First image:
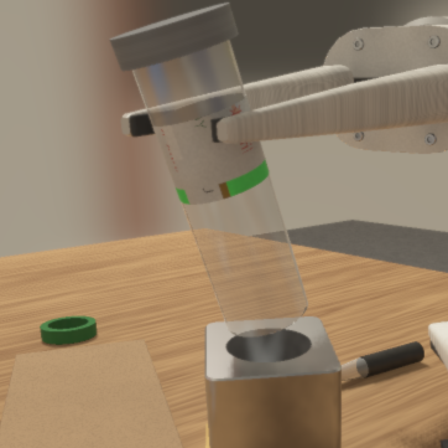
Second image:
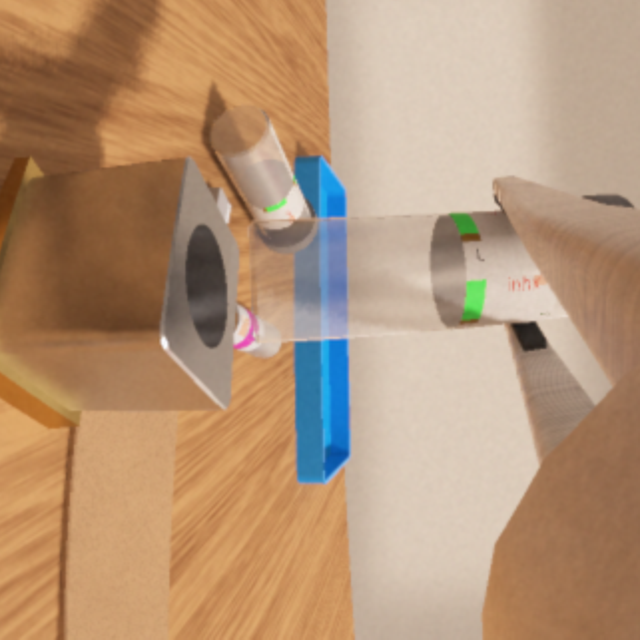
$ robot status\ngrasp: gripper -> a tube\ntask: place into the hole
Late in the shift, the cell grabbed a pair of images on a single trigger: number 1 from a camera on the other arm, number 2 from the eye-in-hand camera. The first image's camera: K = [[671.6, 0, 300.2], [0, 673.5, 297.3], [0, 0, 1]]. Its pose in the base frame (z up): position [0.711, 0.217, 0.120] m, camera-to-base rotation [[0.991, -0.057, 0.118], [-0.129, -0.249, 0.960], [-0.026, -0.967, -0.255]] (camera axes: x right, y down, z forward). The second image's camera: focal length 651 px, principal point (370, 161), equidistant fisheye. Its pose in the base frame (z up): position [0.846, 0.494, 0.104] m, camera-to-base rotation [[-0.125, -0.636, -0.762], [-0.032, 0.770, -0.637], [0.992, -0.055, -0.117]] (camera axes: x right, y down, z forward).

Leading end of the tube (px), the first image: (268, 315)
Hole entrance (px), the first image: (268, 344)
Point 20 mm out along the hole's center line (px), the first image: (266, 286)
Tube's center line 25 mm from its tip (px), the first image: (245, 246)
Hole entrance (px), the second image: (208, 286)
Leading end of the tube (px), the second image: (250, 281)
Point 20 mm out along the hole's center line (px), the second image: (294, 278)
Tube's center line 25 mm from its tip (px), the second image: (361, 276)
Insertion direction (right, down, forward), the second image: [-0.99, 0.12, 0.06]
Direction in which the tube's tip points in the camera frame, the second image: [-0.98, 0.02, -0.20]
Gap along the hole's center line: 10.1 mm
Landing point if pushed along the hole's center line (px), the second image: (208, 285)
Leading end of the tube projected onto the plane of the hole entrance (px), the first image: (269, 344)
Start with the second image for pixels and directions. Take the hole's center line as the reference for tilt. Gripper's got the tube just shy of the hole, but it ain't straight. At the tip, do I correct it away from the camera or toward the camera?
Away
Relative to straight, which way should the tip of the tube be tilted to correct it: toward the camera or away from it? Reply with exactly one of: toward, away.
away
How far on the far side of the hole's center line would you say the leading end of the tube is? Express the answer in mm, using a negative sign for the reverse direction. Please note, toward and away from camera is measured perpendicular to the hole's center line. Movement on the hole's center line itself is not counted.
0.0
